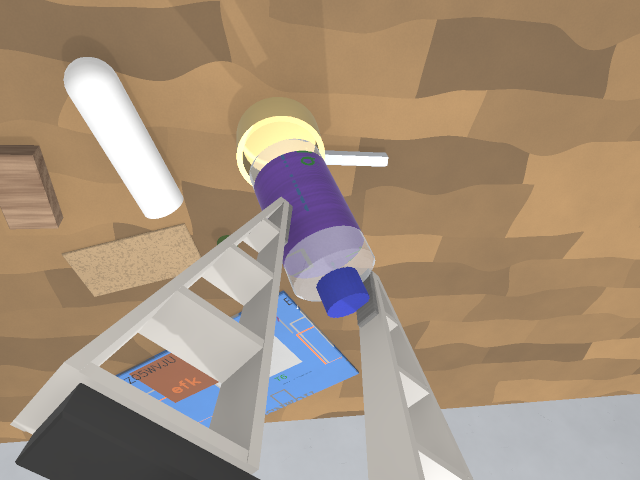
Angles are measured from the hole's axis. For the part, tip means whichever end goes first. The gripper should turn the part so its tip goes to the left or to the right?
So the tip goes to the right.
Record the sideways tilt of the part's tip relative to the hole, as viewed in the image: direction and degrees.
Left, 12°
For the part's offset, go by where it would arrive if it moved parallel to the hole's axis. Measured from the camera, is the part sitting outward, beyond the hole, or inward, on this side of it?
Outward
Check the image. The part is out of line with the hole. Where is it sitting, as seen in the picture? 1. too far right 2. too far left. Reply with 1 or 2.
1
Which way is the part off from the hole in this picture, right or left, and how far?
Right, 1 mm
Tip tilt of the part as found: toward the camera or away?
As found, the tip is tilted 17° toward the camera.
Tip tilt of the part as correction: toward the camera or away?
As correction, the tip should be tilted 17° away from the camera.
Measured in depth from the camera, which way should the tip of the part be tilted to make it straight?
Away from the camera
